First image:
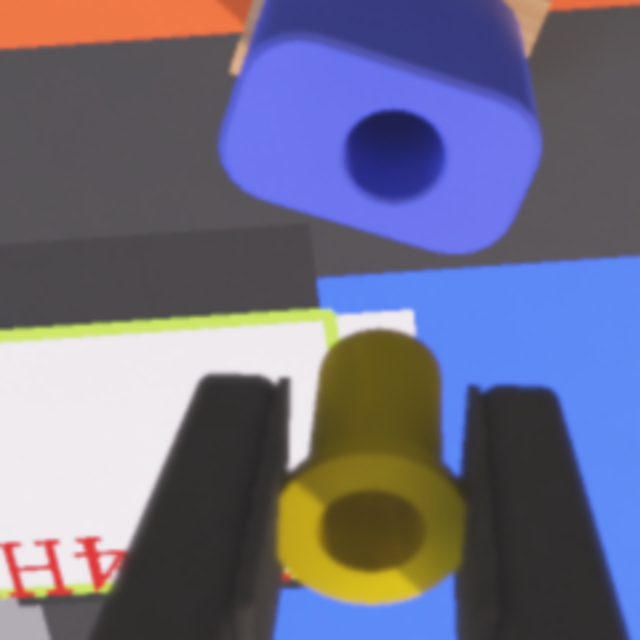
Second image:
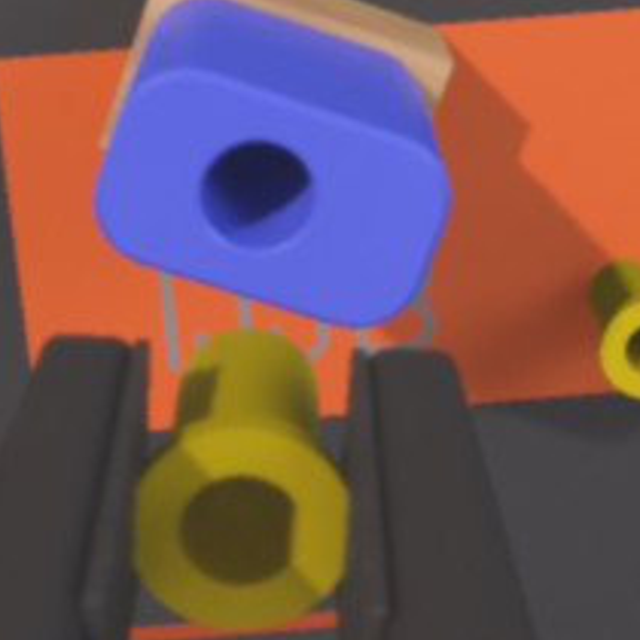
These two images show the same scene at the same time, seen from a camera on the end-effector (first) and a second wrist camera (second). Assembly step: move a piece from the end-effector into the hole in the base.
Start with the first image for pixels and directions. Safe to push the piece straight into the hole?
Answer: Yes. It's lined up and straight, so push it straight in.
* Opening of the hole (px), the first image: [393, 156]
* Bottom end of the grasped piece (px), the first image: [379, 378]
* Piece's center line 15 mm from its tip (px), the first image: [373, 491]
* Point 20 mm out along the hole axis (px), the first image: [389, 238]
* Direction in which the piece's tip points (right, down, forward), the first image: [-0.02, -0.40, 0.92]
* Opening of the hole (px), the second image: [257, 197]
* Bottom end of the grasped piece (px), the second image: [248, 392]
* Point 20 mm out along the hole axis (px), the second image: [253, 268]
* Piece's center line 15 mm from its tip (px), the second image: [243, 493]
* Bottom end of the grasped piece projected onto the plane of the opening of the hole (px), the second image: [259, 197]
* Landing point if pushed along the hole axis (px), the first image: [392, 156]

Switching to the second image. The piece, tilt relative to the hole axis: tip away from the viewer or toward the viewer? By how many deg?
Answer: 0 degrees
